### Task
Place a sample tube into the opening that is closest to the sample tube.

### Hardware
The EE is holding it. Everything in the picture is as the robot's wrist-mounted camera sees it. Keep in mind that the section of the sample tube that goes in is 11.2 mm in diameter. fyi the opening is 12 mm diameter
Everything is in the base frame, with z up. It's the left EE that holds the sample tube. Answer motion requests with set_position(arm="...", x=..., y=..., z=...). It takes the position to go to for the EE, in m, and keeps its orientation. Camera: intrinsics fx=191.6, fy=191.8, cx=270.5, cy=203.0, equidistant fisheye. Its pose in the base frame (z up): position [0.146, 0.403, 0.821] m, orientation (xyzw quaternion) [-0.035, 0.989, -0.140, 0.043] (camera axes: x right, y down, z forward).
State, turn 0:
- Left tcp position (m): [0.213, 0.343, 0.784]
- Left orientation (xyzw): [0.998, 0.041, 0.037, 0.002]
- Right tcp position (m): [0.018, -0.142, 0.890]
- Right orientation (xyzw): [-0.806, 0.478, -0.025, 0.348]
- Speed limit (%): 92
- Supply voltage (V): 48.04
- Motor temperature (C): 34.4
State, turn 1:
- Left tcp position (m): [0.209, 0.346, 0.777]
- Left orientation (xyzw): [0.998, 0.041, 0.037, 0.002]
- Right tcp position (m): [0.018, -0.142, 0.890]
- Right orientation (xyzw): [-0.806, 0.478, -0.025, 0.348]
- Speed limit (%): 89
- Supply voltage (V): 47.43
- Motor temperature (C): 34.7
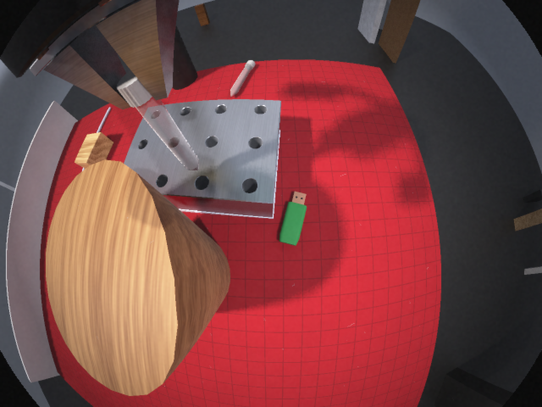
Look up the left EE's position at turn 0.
[0.213, 0.343, 0.784]
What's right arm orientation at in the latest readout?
[-0.806, 0.478, -0.025, 0.348]
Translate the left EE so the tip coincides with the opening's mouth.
set_position(arm="left", x=0.210, y=0.351, z=0.763)
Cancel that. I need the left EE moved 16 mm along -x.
set_position(arm="left", x=0.193, y=0.346, z=0.777)
